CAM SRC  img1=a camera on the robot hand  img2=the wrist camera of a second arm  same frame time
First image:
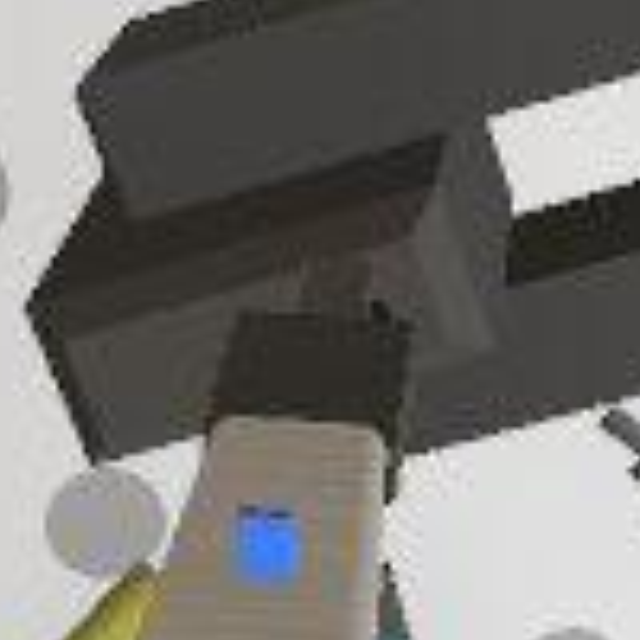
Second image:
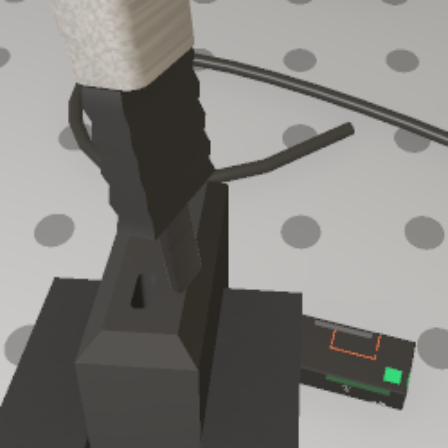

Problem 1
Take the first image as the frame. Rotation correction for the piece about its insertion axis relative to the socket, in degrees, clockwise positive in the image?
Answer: -21
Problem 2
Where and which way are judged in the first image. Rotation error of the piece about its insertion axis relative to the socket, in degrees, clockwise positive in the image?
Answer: +21
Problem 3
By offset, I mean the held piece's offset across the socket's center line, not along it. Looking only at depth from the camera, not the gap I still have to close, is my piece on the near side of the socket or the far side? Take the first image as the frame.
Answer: It's on the near side.
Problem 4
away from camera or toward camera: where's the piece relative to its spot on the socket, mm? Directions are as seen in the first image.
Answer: toward camera, 4.4 mm
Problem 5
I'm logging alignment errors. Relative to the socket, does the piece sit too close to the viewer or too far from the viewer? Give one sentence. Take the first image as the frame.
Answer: It sits too close to the viewer.
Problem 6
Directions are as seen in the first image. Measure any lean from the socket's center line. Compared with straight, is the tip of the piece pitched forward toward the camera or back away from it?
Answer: The tip is pitched forward toward the camera.
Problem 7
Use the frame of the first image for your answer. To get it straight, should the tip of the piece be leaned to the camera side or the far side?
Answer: Lean it 9° to the far side.
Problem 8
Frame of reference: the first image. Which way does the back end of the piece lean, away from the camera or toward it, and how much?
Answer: Away from the camera, 9 degrees.
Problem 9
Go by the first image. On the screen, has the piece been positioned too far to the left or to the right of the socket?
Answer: It has been positioned too far to the left.
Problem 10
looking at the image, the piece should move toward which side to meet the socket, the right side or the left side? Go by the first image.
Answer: the right side
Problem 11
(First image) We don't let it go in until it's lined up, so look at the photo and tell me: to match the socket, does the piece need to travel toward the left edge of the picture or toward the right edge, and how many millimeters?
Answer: Toward the right edge, 1.6 mm
